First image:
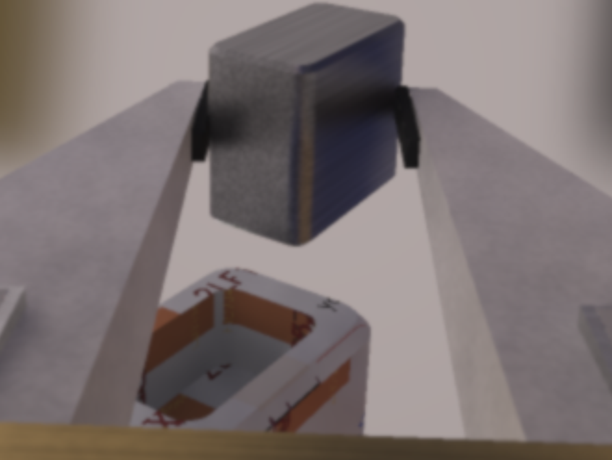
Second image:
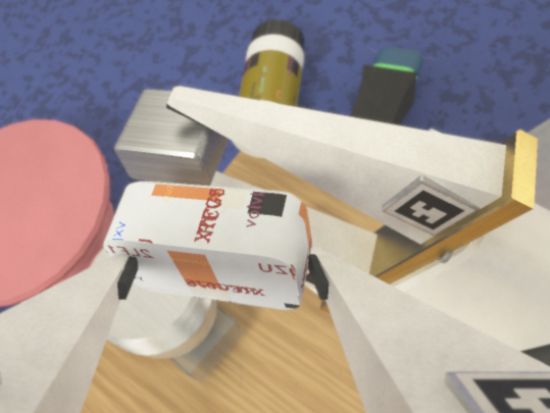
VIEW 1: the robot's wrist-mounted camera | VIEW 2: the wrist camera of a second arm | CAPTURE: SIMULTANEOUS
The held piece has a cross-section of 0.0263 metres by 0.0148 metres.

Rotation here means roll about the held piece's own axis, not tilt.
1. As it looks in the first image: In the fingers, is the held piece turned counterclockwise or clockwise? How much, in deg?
clockwise, 31 deg
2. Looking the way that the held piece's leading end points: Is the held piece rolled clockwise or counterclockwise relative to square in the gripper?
clockwise
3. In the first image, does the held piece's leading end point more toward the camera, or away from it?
away
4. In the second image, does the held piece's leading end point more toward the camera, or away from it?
toward
